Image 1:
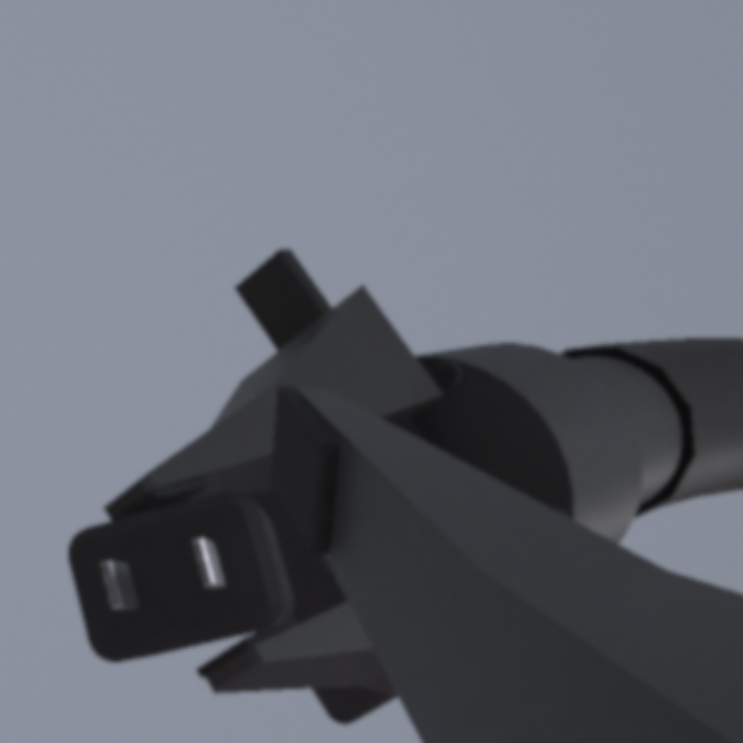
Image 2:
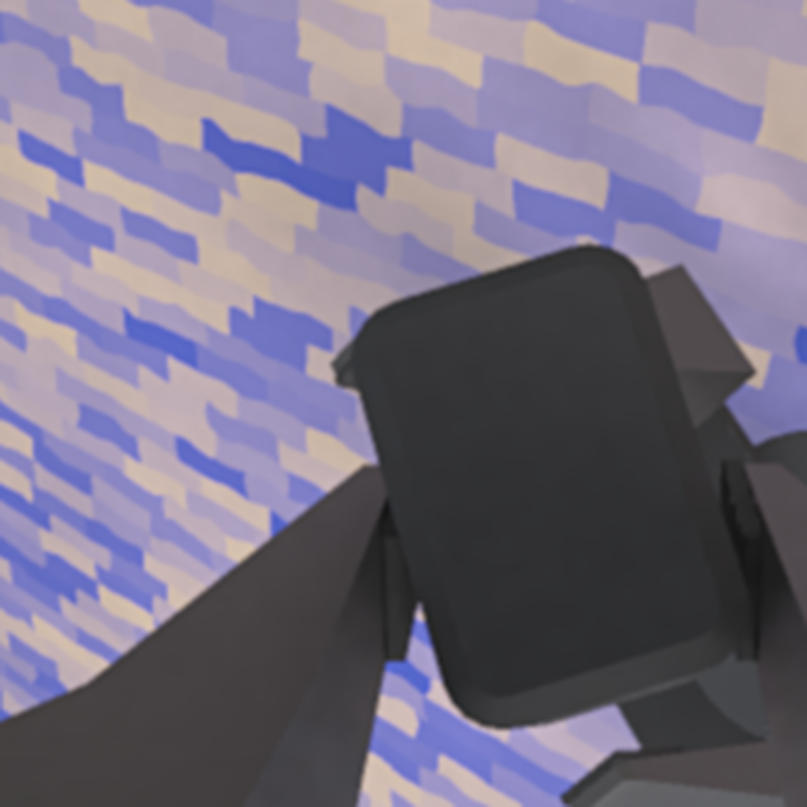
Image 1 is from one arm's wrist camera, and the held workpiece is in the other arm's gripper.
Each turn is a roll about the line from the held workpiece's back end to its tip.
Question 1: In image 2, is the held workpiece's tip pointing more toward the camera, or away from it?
away

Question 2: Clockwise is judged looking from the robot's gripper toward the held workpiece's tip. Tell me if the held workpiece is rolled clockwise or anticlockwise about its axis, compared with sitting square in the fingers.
anticlockwise
